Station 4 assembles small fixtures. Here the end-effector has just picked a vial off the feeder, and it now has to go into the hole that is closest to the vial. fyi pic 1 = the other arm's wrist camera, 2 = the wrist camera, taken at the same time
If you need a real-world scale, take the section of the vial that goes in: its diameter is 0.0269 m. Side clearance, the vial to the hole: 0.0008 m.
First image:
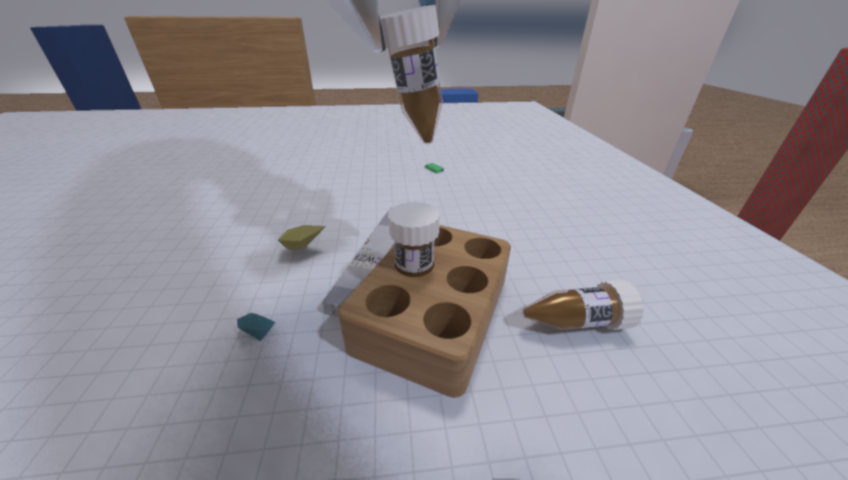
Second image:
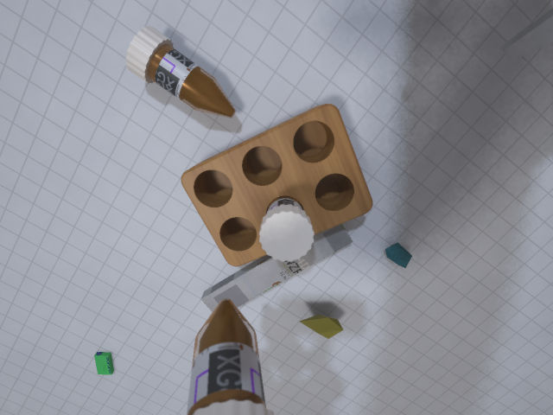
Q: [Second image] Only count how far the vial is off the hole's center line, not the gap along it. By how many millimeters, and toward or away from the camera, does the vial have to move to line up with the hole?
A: 4.1 mm toward the camera.
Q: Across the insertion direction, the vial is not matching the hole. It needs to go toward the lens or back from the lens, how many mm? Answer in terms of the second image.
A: Toward the lens, 4.1 mm.
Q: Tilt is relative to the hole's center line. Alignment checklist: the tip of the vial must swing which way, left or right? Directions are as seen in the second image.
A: right
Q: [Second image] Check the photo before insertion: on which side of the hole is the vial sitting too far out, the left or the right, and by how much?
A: The right, 5.1 mm
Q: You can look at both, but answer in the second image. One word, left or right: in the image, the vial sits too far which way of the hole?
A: right
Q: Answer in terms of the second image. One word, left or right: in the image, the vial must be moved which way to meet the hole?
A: left
